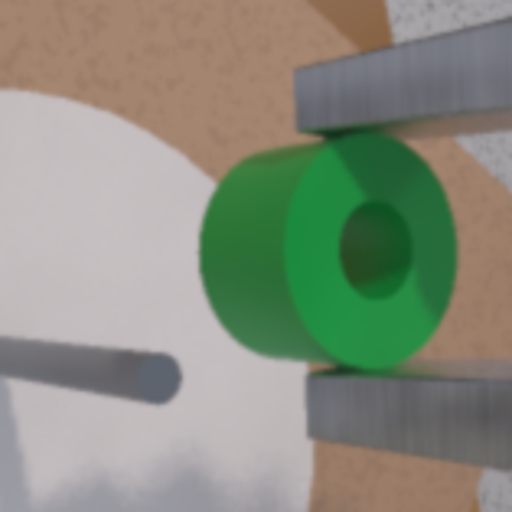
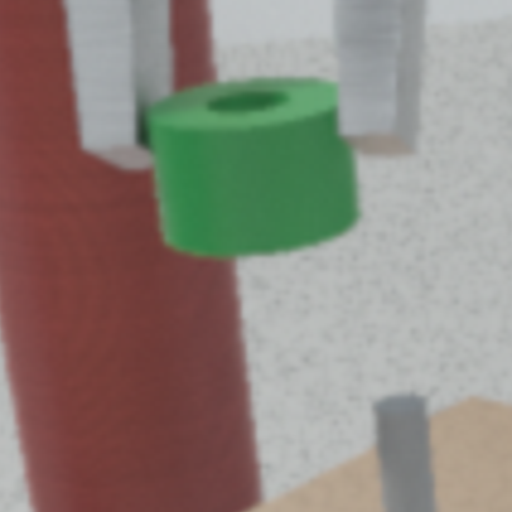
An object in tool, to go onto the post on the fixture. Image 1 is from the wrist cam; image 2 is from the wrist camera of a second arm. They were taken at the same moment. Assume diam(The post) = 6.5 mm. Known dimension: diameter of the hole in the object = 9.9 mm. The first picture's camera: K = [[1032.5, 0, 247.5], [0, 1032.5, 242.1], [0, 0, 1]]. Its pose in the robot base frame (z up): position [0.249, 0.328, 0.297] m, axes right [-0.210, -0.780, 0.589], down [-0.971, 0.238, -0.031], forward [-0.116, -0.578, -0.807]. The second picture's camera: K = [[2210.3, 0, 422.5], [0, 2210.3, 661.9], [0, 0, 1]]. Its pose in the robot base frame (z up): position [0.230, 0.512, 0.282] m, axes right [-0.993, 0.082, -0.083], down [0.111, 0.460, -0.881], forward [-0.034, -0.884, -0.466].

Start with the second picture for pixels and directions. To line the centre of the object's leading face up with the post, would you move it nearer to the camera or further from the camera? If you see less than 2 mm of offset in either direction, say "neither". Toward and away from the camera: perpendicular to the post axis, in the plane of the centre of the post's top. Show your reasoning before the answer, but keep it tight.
The second picture: leading end at [263, 227], post at [399, 403]
The first picture: leading end at [284, 253], post at [160, 378]
Let g be the gap along the axis, d the offset away from the second picture's camera, and s the offset to the right in the second picture
s ≈ -13.8 mm
In the second picture it looks 21.9 mm out along the axis: 0.93 g + 0.36 d + 0.01 s = 21.9
In the first picture it looks 11.4 mm out along the axis: 0.52 g + 0.77 d + 0.35 s = 11.4
Solving: g = 21.0 mm, d = 6.9 mm
=> nearer
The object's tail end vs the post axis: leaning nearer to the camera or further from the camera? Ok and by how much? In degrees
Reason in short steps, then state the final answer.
Leading end at [263, 227]
10 mm back along its center line: [252, 142]
If it were straight, that would be at [252, 142]
The difference has a component of 0.0 px nearer to the camera
At about 2.21 px/mm, that's 0.0 / 2.21 = 0.0 mm
Its tail end leans asin(0.0 / 10) = 0° that way
=> 0°
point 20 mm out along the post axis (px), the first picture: [256, 392]
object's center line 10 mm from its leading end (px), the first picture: [345, 251]
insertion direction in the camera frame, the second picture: [0.08, 0.88, 0.47]
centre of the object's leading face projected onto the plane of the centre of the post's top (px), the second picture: [283, 395]
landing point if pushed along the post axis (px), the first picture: [182, 257]
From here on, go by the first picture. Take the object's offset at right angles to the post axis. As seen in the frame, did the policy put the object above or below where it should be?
Above
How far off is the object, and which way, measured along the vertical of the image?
15.2 mm toward the top
